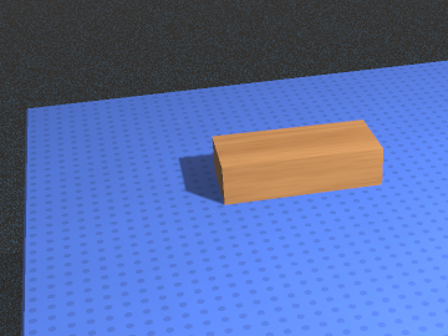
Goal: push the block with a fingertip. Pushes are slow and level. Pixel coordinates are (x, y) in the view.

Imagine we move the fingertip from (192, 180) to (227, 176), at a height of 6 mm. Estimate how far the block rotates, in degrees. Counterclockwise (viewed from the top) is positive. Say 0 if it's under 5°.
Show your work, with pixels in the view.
In the view, it goes mostly right.
The center of mass is at (297, 160). Projected to the push's height, it's at (297, 171).
The push's line passes through the center of mass.
Pushing right, through the center of mass, slides it with almost no turn.
Answer: 0
